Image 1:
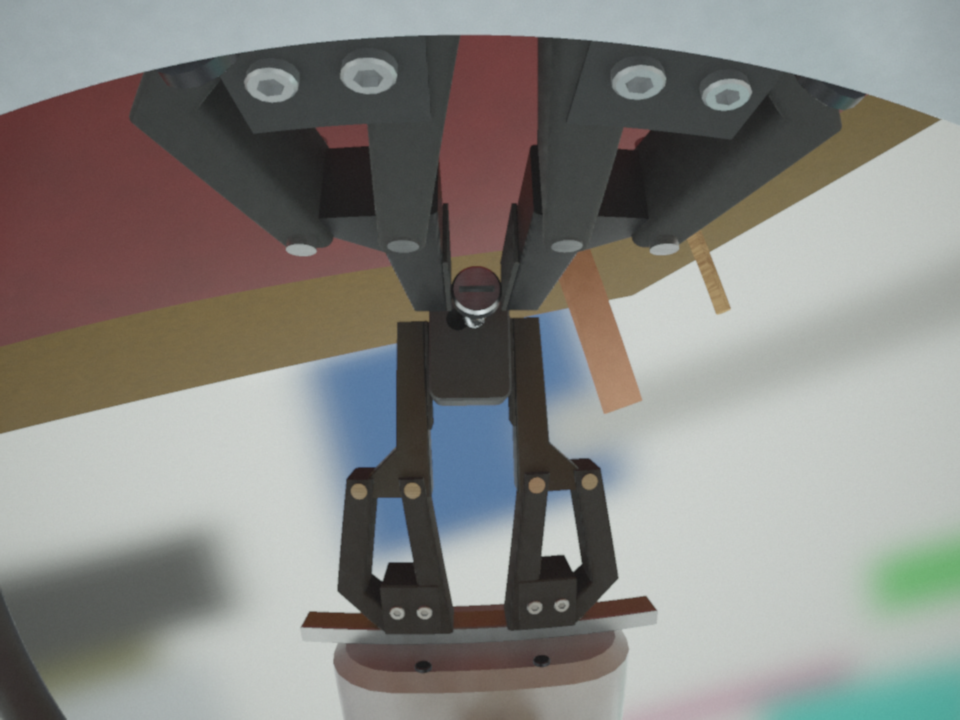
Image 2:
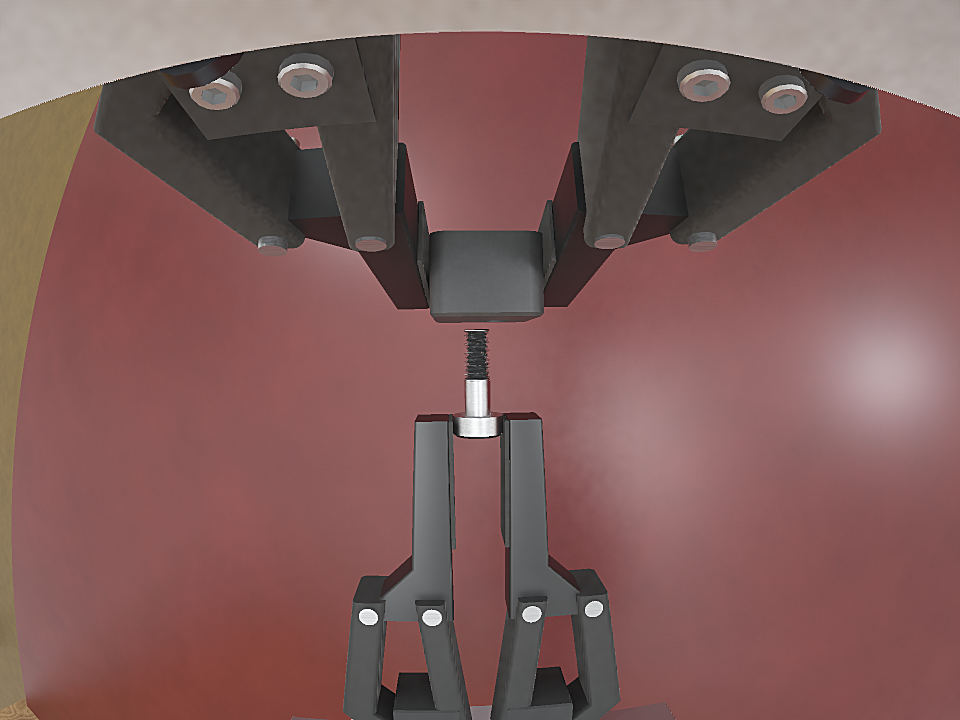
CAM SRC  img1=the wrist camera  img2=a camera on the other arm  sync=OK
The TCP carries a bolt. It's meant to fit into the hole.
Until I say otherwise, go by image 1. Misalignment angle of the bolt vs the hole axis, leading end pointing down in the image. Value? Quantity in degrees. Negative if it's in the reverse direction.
+1
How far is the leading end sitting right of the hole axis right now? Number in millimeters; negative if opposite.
+4.3
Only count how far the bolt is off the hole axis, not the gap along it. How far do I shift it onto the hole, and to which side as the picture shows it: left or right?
4.3 mm to the left
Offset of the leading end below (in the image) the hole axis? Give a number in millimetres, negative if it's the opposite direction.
-0.1
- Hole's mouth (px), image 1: [457, 318]
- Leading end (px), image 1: [474, 317]
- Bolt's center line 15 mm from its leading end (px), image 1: [475, 300]
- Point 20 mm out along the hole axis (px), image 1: [457, 297]
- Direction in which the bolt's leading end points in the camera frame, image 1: [-0.03, 0.18, 0.98]
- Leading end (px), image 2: [476, 329]
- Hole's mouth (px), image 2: [495, 321]
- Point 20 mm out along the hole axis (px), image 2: [496, 410]
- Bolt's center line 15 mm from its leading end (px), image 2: [477, 396]
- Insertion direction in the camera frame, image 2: [-0.01, -1.00, -0.03]
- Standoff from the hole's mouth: 1.8 mm
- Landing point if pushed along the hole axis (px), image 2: [476, 321]
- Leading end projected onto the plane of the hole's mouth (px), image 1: [474, 318]
